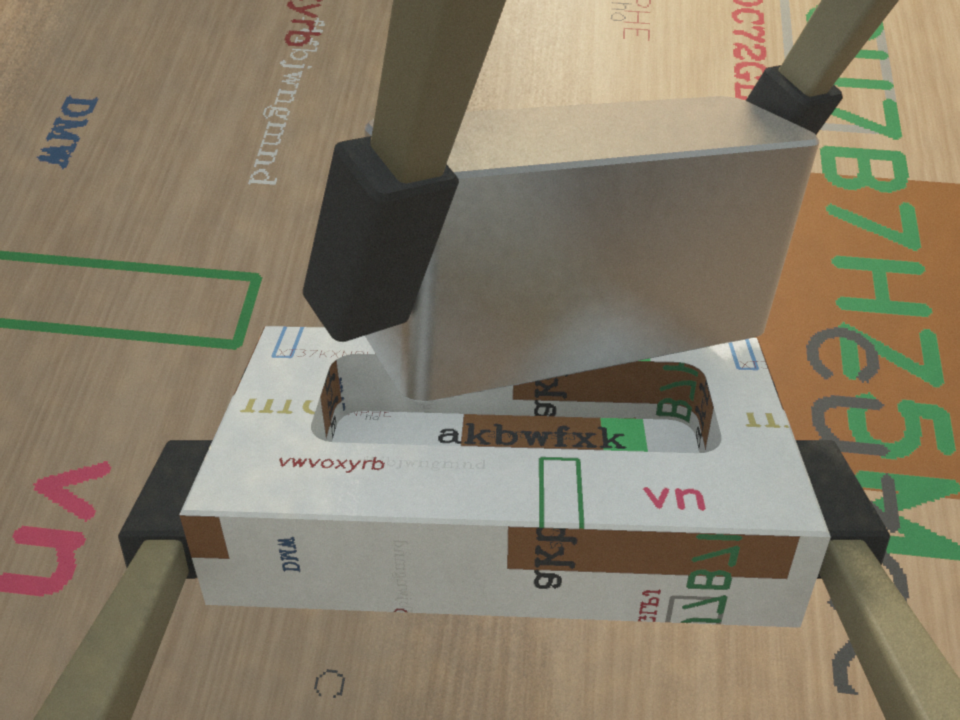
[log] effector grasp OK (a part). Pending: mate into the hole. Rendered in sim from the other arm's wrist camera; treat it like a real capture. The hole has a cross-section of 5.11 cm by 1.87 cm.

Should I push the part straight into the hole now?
Not yet. Tilt the part's tail end 4.3 deg left and 3.5 deg to the near side, pivoting on its leading end. Turn it 27.0 deg clockwise, as seen from its tail end. Shift the part 7 mm left and 2 mm to the near side. Then push it straight in.
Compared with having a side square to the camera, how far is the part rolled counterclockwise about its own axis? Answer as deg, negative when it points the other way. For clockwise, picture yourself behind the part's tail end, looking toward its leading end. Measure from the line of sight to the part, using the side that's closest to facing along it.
+33.7
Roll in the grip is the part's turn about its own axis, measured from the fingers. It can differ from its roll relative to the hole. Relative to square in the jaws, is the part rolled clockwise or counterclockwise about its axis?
Clockwise
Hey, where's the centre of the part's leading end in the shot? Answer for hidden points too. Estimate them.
[570, 332]
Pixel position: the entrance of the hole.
[515, 399]
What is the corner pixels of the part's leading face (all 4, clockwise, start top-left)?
[362, 329], [691, 277], [767, 335], [410, 405]
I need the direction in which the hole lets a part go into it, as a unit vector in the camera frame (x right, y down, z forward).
[0.00, 0.81, 0.59]
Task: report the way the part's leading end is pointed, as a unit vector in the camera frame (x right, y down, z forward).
[-0.08, 0.84, 0.54]
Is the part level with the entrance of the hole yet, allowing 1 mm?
No
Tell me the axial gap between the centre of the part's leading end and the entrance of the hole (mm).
9
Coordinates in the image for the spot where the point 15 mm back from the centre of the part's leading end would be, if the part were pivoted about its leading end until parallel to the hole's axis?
[577, 224]
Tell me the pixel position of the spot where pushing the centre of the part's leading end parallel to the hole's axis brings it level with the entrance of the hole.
[566, 390]
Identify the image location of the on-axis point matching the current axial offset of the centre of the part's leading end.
[516, 340]
